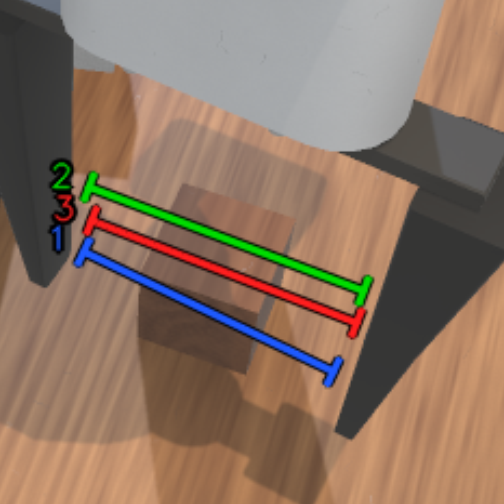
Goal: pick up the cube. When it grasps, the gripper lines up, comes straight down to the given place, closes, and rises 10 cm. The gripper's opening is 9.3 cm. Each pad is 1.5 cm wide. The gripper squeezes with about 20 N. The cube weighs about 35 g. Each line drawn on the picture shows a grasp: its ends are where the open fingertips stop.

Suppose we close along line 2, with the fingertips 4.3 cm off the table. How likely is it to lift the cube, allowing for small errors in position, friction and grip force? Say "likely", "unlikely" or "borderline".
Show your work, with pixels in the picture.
Open fingertips: (89, 187) and (363, 291)
Way in: clear.
Between the pads: nothing. They close 0.4 cm short of it.
Answer: unlikely
